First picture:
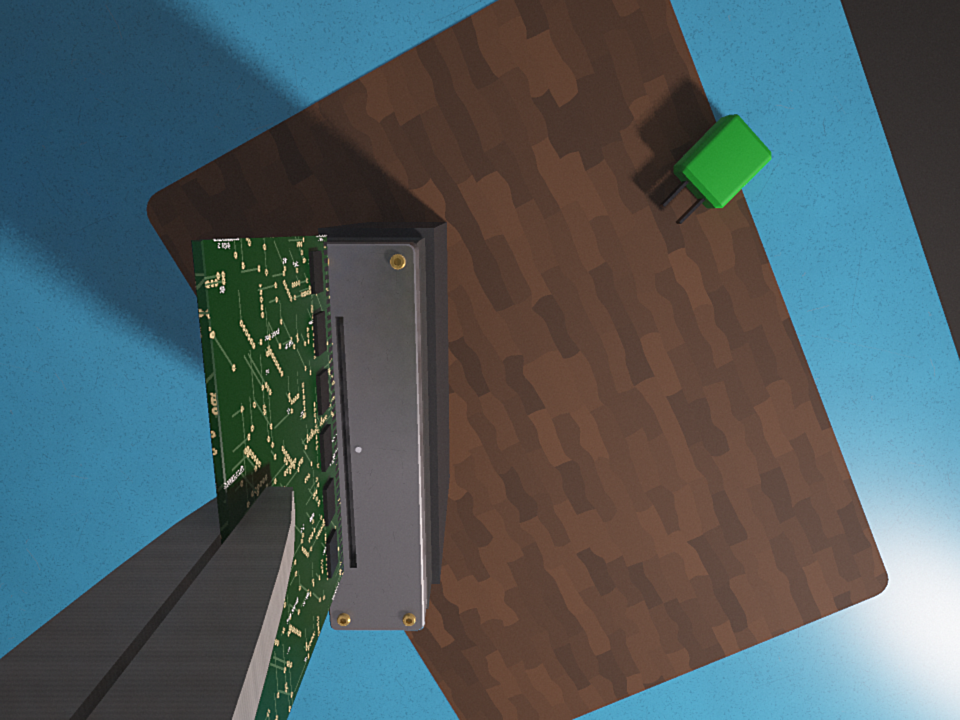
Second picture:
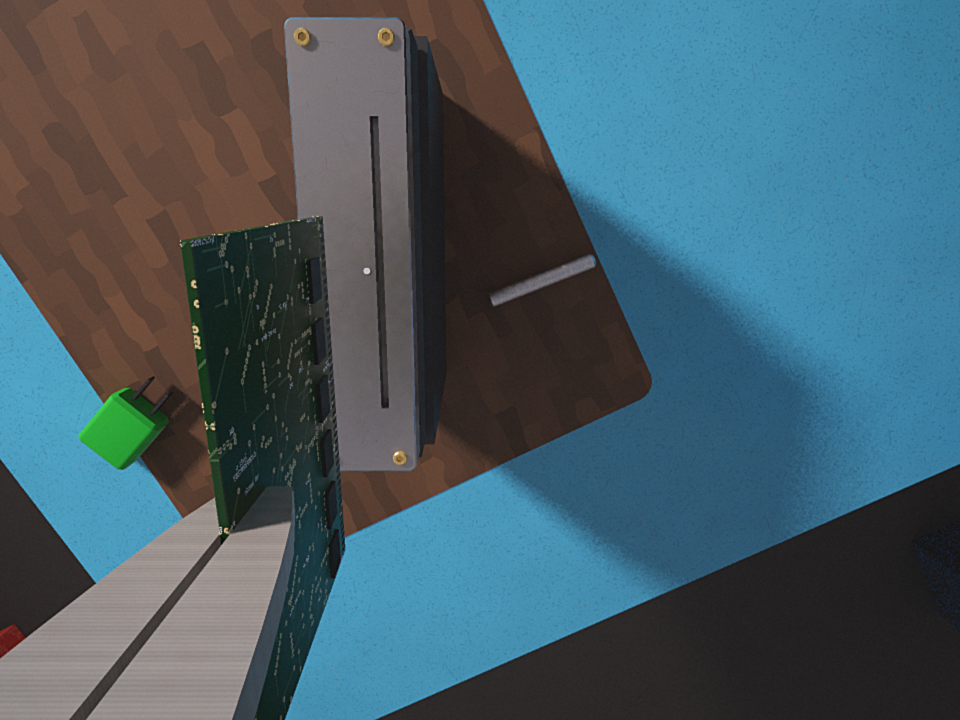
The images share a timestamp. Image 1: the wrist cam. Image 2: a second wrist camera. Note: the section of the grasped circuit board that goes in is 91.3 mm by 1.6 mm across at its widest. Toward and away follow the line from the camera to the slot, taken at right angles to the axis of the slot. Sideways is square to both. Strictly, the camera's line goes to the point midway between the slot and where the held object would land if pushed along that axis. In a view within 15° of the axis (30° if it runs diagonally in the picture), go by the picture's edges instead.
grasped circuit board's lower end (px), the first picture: [333, 413]
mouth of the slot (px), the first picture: [346, 449]
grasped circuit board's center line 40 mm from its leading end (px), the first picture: [286, 473]
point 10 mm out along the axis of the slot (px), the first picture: [340, 461]
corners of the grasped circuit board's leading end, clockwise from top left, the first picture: [320, 244], [327, 244], [343, 563], [338, 563]
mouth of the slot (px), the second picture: [379, 270]
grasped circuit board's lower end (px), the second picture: [332, 396]
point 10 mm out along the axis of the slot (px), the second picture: [374, 274]
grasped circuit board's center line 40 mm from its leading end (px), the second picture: [285, 464]
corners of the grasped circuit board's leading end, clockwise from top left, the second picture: [316, 225], [323, 225], [345, 542], [339, 542]
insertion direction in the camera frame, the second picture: [0.00, -0.25, 0.97]
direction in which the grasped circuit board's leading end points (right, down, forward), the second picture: [0.00, -0.28, 0.96]
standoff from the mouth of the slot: 4.34 cm
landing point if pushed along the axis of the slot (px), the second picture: [362, 356]
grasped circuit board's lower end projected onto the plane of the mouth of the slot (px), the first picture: [362, 370]
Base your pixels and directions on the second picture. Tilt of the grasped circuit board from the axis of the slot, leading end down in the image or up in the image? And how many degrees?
up, 2°
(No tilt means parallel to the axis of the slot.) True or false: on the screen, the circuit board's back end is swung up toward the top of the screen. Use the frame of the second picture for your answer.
False
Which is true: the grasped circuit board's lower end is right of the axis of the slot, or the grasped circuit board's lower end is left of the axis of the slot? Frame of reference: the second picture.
left
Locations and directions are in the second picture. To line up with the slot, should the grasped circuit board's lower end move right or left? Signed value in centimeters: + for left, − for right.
-0.69
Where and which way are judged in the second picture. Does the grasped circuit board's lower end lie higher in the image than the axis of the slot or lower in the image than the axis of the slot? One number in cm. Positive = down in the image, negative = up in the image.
2.81
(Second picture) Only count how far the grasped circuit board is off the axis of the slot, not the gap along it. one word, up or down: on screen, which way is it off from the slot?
down
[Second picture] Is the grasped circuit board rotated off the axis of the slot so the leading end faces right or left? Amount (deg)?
0°
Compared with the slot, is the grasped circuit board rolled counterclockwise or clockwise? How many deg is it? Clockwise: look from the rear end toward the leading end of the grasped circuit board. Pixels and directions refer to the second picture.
0°
